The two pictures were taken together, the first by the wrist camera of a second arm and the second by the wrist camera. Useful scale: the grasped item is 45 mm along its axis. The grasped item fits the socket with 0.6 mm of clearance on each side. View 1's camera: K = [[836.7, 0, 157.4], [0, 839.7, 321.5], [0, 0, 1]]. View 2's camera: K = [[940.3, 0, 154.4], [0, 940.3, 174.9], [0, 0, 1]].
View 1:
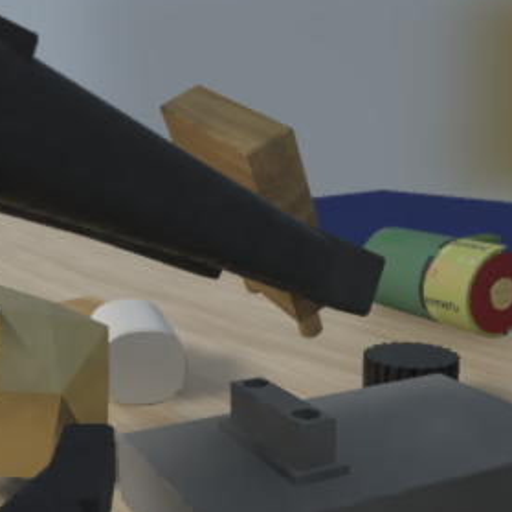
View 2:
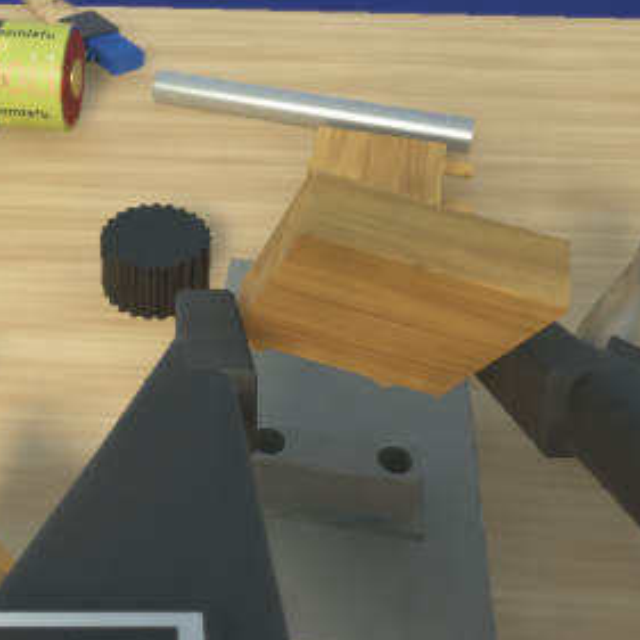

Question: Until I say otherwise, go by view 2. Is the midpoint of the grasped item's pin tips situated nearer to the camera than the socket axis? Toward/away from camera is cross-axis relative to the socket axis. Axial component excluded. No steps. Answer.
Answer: no
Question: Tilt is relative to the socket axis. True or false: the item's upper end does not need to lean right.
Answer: true
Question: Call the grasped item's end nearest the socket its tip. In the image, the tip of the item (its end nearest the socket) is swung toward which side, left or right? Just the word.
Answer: left
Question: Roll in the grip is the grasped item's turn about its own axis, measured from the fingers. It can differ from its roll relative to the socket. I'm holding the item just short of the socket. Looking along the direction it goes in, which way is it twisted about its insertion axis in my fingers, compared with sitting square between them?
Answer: Clockwise
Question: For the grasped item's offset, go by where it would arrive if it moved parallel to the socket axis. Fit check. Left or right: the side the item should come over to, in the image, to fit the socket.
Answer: Right
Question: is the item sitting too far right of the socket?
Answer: no
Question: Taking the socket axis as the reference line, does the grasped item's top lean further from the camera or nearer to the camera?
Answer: nearer
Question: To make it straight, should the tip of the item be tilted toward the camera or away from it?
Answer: The tip should be tilted 25.2° toward the camera.
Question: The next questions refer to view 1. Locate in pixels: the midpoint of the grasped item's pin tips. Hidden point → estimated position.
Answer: (283, 309)
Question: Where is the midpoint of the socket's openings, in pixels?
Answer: (279, 398)
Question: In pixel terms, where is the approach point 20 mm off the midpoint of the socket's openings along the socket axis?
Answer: (279, 302)
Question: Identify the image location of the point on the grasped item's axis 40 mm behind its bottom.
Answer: (228, 139)
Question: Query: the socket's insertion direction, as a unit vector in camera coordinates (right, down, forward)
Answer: [0.04, 0.97, 0.25]
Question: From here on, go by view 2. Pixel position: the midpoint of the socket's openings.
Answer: (331, 450)
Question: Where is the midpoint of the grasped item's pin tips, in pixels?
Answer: (321, 356)
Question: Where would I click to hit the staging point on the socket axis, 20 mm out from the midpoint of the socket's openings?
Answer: (344, 361)
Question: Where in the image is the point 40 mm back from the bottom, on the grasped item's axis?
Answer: (423, 253)
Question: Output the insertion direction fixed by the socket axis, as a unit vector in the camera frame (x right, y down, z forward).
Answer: [0.00, 0.84, 0.55]
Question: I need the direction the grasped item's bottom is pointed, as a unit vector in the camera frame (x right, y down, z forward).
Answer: [-0.15, 0.47, 0.87]
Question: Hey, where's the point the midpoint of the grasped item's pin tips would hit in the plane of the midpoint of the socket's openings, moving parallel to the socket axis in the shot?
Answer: (311, 433)
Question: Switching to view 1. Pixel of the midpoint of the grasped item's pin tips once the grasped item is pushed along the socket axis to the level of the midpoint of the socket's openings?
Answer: (283, 390)
